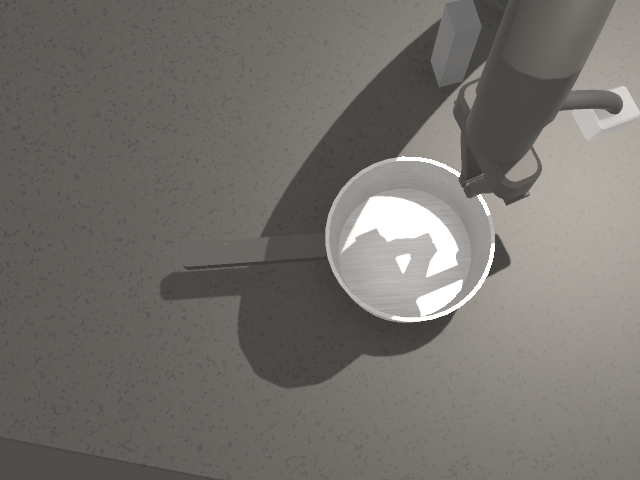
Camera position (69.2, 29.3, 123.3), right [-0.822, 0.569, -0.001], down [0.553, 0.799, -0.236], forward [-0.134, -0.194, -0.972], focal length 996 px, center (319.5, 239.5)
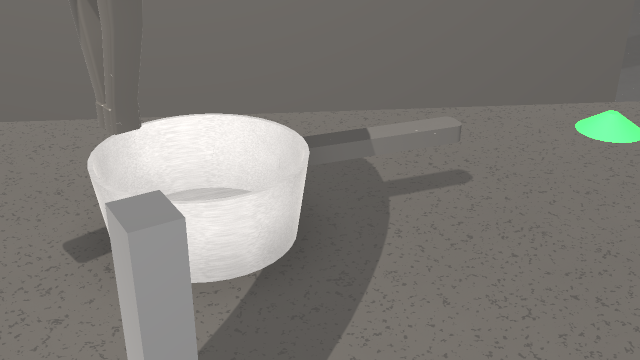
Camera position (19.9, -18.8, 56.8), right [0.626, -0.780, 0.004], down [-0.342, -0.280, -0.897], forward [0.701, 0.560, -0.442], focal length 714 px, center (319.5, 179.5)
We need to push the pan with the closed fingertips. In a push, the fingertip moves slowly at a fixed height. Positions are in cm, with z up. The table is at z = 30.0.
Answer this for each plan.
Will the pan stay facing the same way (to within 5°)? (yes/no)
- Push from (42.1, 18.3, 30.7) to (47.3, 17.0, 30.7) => yes
